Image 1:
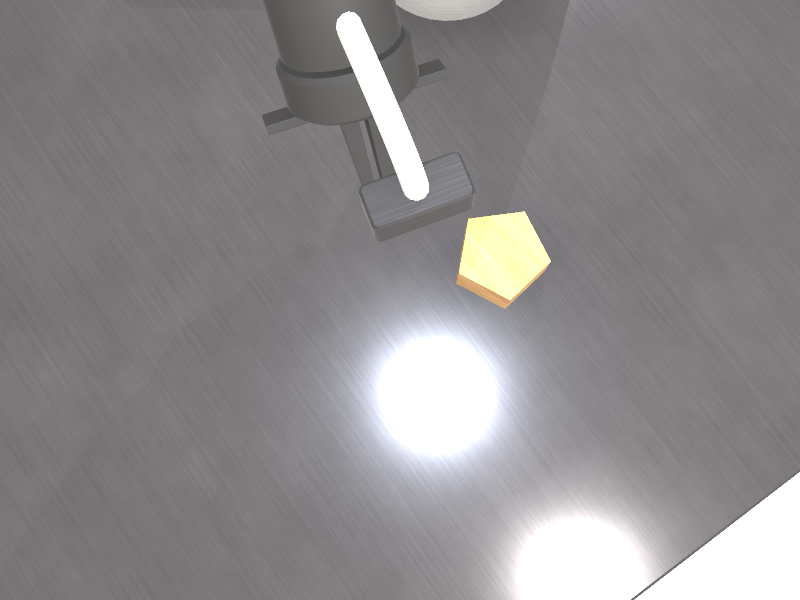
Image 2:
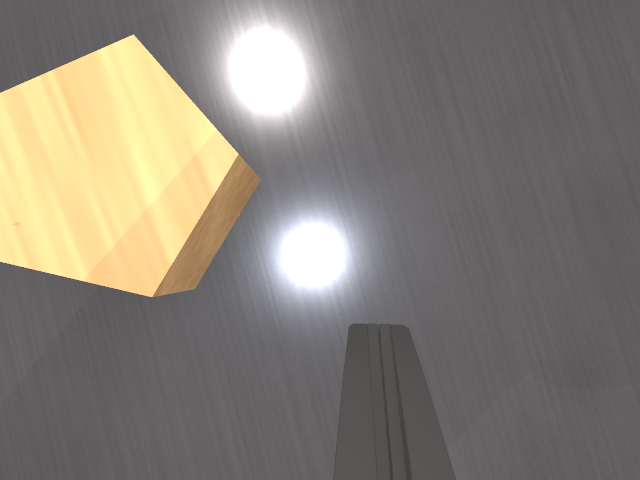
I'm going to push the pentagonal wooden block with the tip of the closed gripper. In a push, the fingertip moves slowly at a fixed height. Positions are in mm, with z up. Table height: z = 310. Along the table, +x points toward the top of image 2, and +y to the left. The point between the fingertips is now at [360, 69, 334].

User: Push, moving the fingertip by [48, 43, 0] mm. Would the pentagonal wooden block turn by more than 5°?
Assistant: Yes

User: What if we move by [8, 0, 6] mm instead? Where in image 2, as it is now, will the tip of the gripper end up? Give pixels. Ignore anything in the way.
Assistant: [379, 298]
